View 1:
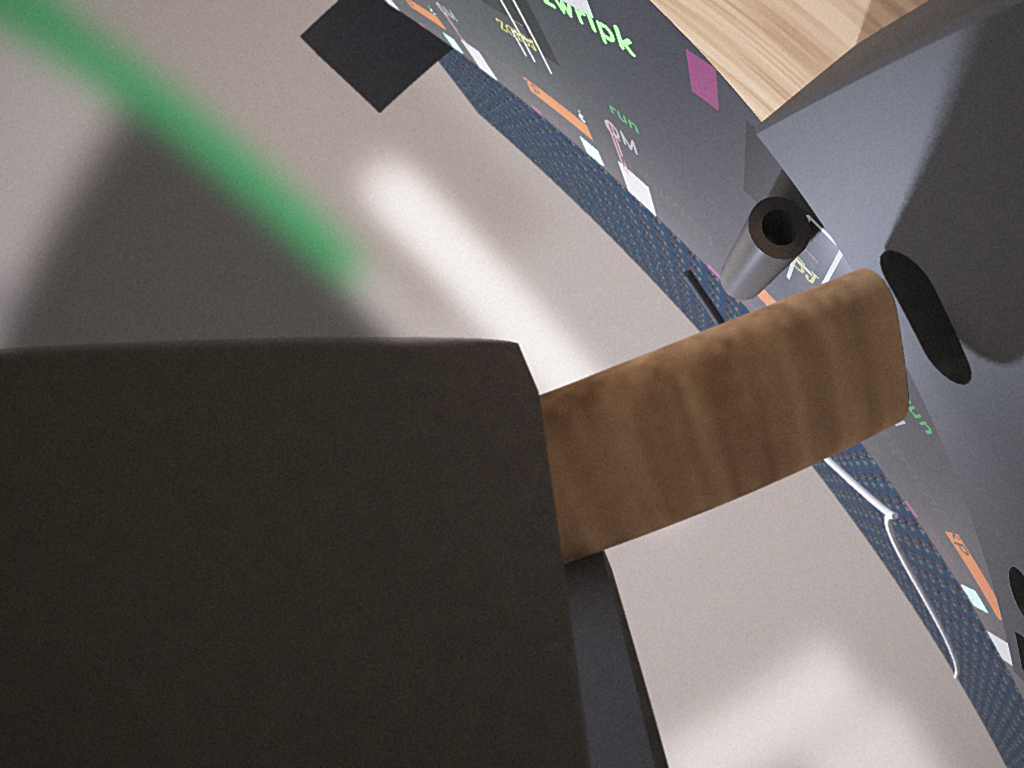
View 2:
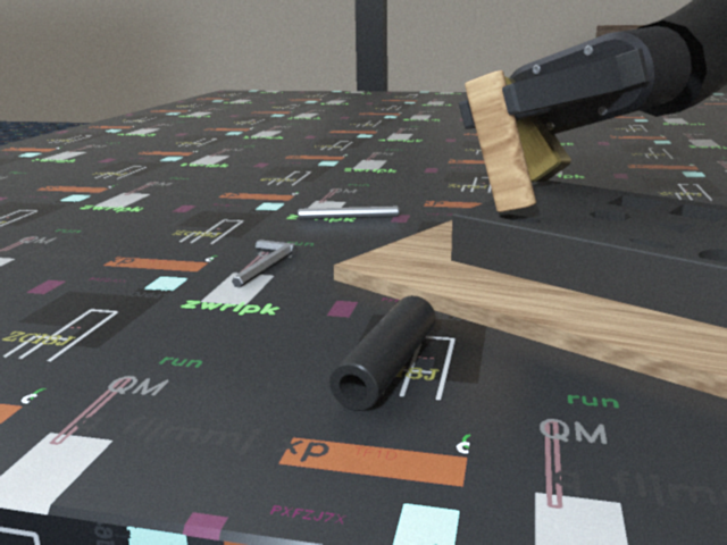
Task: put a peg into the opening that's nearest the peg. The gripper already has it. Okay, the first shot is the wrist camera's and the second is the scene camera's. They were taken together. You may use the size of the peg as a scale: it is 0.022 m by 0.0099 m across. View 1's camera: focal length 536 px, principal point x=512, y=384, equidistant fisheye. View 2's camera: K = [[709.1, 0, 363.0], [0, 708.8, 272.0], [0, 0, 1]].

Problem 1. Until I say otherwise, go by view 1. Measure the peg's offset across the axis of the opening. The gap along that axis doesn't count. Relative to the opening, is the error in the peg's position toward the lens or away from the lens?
Away from the lens
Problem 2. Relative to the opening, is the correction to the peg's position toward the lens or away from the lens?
Toward the lens
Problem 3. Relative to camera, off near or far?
Far
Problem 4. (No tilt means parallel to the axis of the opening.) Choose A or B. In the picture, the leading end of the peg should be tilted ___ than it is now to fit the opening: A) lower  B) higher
B
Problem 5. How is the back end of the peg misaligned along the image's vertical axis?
Tilted up
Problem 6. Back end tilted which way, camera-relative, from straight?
Toward the camera.
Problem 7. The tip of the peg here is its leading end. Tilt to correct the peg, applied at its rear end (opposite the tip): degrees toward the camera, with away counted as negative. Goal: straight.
-10°
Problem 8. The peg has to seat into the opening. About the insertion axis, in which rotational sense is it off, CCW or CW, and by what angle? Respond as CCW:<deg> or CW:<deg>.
CW:4
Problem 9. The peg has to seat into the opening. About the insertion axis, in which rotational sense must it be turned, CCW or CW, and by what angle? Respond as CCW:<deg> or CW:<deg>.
CCW:4
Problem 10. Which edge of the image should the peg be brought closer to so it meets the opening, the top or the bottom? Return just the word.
bottom
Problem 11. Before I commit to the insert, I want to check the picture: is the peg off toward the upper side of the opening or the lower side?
It's off toward the upper side in the picture.
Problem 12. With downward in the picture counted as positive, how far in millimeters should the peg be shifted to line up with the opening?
+2 mm
